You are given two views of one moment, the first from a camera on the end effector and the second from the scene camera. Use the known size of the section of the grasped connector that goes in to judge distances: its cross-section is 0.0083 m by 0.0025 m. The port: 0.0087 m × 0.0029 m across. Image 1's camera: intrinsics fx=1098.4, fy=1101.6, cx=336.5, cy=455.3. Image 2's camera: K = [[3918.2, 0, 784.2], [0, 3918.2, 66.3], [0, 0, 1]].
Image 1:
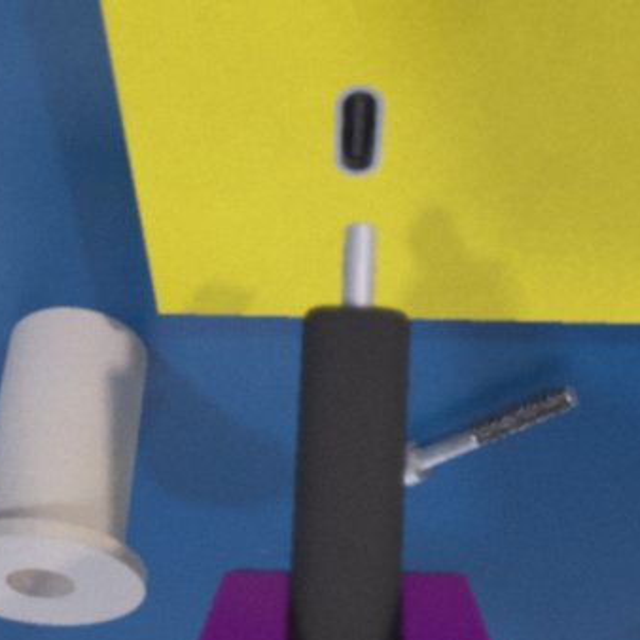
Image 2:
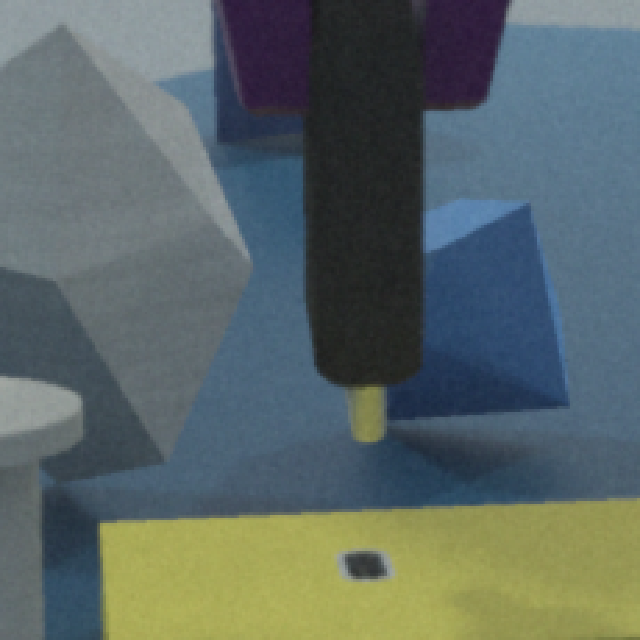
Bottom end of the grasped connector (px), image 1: (360, 238)
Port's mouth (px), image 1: (358, 132)
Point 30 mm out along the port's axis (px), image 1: (358, 433)
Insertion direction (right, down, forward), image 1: [0.01, -0.85, 0.53]
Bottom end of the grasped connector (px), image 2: (364, 412)
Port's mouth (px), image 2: (365, 565)
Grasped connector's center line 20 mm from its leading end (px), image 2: (363, 192)
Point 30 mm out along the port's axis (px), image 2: (359, 176)
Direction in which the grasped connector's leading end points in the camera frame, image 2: [-0.05, 0.85, 0.52]
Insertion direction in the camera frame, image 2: [0.00, 0.99, 0.12]
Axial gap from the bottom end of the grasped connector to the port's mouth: 0.0119 m
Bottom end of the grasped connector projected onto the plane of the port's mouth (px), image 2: (366, 565)
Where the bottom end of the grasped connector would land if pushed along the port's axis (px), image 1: (359, 132)

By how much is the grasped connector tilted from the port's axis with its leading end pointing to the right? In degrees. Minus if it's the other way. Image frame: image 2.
0

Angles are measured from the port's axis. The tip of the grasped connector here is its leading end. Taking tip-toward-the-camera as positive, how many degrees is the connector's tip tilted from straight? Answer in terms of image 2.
-25 degrees

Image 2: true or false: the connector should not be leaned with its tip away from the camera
true
